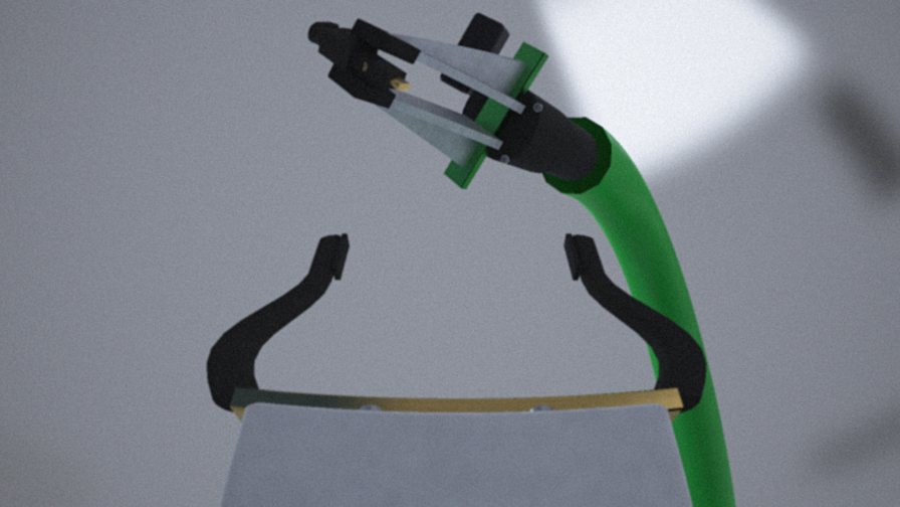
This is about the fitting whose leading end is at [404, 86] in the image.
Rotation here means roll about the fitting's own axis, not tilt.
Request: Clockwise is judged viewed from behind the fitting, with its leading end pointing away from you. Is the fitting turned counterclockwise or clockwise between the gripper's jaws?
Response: Clockwise
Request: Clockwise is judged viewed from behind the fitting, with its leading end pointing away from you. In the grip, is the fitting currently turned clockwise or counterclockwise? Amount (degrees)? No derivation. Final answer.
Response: Clockwise, 18°
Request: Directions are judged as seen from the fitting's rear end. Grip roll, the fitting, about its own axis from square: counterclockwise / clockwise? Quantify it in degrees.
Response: Clockwise, 18°
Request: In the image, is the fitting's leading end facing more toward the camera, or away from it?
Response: Toward
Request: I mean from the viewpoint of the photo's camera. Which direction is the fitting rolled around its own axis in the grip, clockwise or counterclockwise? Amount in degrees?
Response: Counterclockwise, 18°
